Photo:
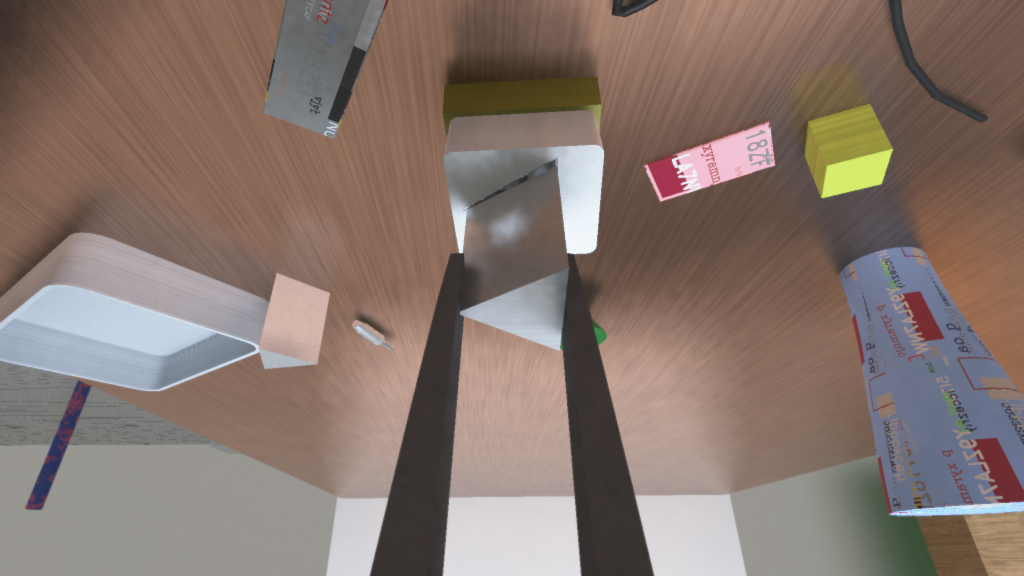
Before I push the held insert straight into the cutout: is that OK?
Not yet. Twist the held insert 3° counterclockwise, as seen from its rear end. Then slide it straight in.
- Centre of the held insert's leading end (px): (524, 209)
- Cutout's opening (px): (525, 207)
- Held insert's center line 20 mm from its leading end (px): (526, 249)
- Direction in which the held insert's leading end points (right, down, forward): [0.00, -0.72, 0.70]
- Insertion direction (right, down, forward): [0.00, -0.72, 0.70]
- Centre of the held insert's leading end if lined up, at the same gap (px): (525, 209)
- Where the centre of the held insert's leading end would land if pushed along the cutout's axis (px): (524, 207)
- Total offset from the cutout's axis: 0 mm
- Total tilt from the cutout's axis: 0°
